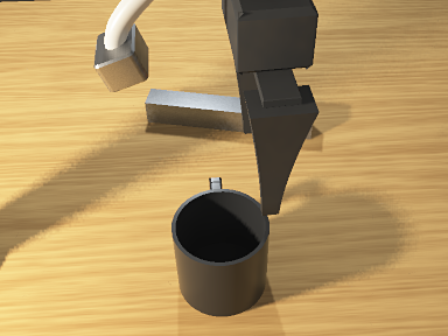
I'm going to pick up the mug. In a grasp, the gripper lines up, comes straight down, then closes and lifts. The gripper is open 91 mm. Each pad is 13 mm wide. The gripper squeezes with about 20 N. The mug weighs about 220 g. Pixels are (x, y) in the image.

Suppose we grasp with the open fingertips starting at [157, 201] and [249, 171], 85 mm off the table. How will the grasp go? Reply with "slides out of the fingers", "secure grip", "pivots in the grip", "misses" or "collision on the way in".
misses
